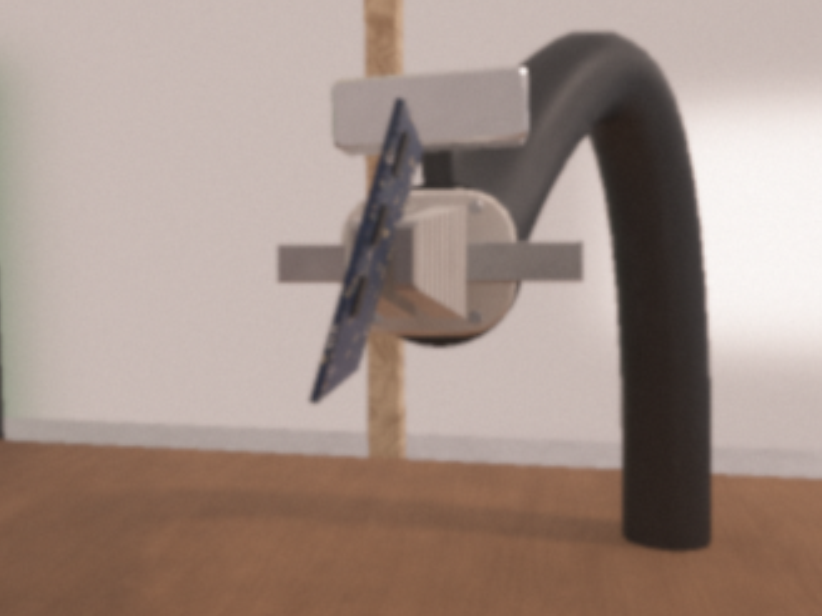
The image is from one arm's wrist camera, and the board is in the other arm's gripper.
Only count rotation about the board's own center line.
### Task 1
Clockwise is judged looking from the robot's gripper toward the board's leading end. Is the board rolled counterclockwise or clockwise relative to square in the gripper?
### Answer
counterclockwise
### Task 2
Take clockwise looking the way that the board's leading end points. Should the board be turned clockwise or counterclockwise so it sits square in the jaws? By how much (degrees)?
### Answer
clockwise, 16°
